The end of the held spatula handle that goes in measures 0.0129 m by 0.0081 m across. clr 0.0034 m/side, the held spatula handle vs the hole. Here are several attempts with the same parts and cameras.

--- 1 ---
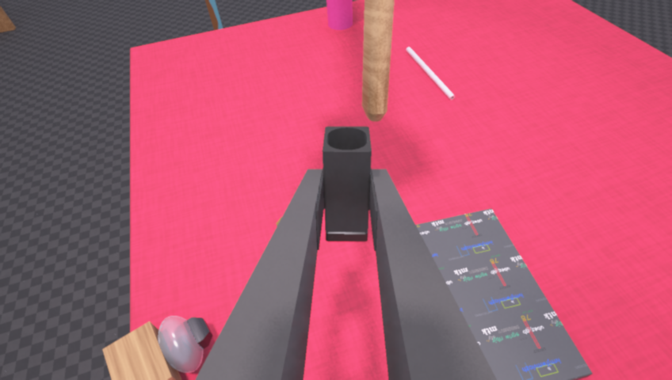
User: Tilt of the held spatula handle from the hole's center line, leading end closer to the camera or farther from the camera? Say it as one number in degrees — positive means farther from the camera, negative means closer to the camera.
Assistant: 0
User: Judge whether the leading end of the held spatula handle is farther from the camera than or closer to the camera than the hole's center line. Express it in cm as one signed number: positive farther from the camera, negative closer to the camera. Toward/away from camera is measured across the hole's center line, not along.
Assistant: 1.05
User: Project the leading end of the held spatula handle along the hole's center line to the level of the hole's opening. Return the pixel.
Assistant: (373, 127)
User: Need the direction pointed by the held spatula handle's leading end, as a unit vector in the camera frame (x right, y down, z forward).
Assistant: [0.01, 0.84, 0.55]

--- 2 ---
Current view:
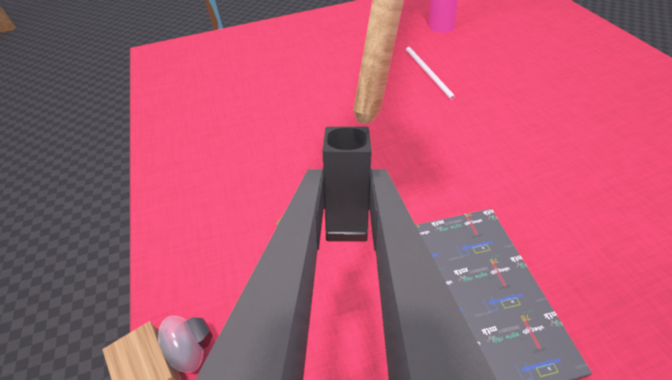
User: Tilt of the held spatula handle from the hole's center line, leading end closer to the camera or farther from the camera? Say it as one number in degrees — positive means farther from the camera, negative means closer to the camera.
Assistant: -7
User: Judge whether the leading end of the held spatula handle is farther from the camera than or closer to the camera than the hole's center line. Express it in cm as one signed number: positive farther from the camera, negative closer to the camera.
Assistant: 0.36
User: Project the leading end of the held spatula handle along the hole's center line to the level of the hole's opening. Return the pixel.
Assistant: (364, 134)
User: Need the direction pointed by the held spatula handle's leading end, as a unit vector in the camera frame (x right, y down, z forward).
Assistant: [-0.16, 0.88, 0.44]

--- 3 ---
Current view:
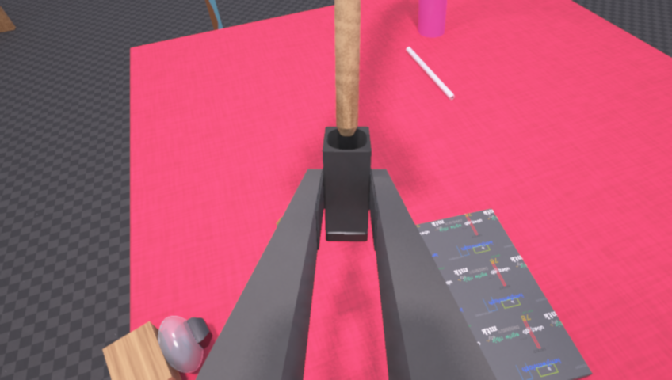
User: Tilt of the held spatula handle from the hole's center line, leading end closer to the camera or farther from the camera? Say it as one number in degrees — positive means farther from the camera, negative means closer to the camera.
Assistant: 0
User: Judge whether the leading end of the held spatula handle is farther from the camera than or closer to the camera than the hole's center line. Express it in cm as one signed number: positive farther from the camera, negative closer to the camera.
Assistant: 0.00
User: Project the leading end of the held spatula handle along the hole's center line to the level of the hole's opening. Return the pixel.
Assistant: (347, 138)
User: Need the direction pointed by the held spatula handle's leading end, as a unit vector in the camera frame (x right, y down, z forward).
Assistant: [0.01, 0.84, 0.55]

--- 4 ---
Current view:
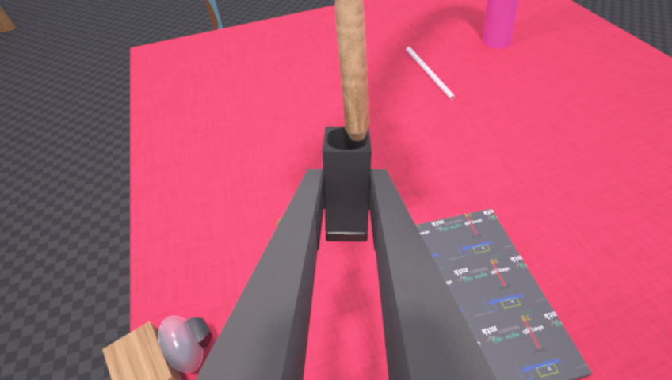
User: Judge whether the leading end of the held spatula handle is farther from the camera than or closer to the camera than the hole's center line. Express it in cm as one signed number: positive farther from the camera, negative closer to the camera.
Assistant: -0.26
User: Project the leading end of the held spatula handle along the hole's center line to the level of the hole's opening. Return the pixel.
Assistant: (358, 141)
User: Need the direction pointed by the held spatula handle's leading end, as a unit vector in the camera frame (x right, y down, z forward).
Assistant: [0.09, 0.83, 0.54]

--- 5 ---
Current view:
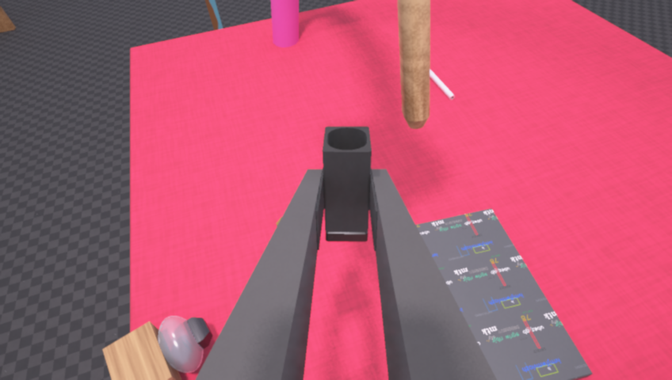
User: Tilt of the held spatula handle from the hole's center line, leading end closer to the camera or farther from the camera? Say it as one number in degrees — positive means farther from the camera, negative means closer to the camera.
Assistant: 4
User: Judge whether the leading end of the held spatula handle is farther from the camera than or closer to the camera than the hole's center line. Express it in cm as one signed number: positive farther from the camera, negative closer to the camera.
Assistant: -1.21
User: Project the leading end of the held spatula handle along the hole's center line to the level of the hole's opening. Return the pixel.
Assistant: (412, 155)
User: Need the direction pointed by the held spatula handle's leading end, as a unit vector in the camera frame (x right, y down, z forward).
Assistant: [0.14, 0.80, 0.59]

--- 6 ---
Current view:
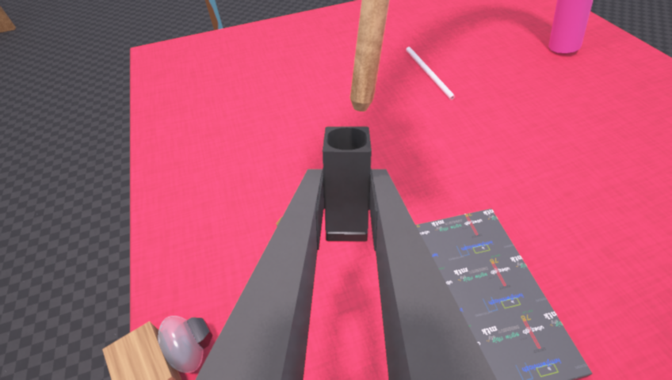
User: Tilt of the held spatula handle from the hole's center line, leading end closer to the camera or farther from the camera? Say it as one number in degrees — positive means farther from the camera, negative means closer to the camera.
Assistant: 1
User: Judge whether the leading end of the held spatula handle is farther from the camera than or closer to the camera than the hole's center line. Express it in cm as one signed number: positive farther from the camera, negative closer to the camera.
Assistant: -0.01
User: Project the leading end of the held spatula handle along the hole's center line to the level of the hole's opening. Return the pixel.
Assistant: (359, 138)
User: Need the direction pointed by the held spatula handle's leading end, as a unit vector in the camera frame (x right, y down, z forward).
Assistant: [-0.10, 0.83, 0.55]
